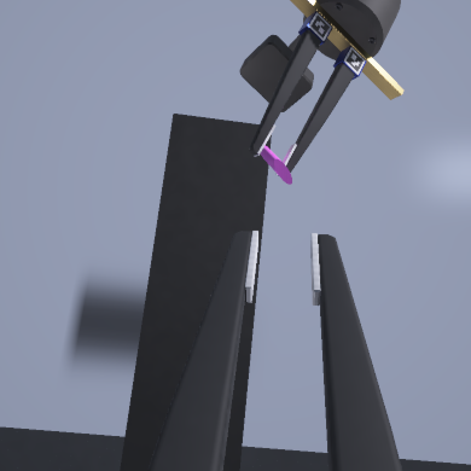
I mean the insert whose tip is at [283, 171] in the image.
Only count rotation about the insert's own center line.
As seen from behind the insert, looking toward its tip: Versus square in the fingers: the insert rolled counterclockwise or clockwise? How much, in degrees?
Counterclockwise, 16.1 degrees
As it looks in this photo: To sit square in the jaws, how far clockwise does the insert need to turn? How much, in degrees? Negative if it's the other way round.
-16.1
